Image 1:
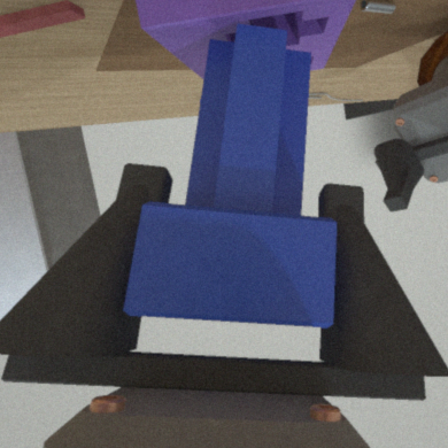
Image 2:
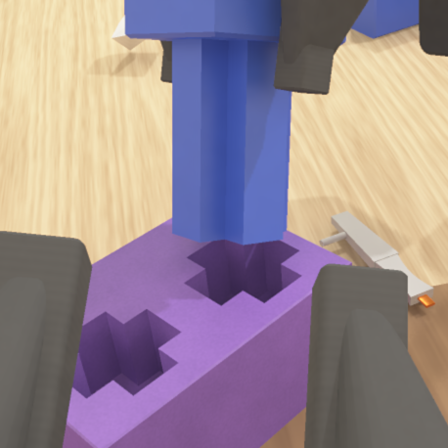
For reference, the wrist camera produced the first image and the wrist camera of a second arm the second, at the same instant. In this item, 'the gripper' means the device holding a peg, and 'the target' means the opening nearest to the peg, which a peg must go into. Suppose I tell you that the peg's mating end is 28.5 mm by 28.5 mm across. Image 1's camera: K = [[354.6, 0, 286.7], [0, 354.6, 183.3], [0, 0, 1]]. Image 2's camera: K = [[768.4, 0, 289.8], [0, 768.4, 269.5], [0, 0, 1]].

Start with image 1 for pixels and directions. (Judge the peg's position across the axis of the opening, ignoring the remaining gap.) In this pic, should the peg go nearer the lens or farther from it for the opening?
Farther

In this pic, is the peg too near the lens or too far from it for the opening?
Too near

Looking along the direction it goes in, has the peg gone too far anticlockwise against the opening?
No

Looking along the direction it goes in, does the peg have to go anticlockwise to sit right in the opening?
Yes

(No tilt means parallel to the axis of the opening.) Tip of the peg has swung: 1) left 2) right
2

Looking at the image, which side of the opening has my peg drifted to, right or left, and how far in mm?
Left, 6.2 mm

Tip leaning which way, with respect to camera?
Away from the camera.

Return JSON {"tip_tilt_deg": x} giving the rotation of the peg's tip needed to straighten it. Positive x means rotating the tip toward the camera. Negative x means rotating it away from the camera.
{"tip_tilt_deg": 21}

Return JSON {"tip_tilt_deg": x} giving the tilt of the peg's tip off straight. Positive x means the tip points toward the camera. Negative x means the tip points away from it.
{"tip_tilt_deg": -21}
